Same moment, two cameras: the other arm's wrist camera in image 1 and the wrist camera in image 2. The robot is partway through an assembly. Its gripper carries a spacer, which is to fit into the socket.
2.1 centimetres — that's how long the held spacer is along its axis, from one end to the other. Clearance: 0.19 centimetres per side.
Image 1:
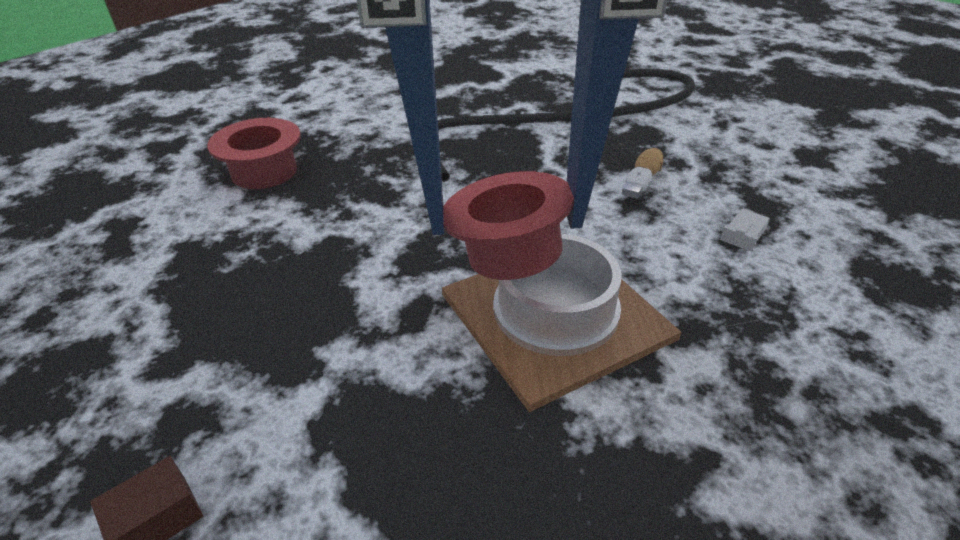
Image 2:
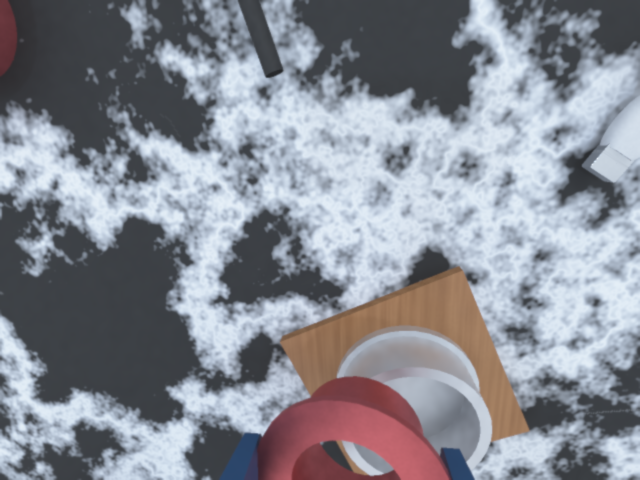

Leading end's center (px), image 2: (360, 432)
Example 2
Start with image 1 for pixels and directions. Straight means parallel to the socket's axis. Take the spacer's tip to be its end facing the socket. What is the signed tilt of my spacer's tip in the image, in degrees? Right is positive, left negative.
11°
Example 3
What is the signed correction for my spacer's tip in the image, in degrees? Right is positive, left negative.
-11°
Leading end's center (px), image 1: (515, 251)
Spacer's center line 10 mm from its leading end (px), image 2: (355, 459)
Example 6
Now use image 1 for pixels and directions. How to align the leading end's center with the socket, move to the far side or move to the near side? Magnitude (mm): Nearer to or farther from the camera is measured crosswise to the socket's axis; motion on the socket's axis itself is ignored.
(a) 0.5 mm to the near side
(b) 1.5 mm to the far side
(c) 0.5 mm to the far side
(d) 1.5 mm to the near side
d
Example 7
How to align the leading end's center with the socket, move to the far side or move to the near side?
Near side
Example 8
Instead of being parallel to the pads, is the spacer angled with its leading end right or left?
Right
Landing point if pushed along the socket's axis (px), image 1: (515, 264)
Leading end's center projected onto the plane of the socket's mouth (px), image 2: (360, 416)
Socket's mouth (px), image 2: (413, 431)
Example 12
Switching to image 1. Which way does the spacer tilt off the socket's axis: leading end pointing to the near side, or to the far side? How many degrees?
5 degrees to the near side
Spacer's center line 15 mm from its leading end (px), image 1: (508, 216)
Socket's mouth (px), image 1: (559, 269)
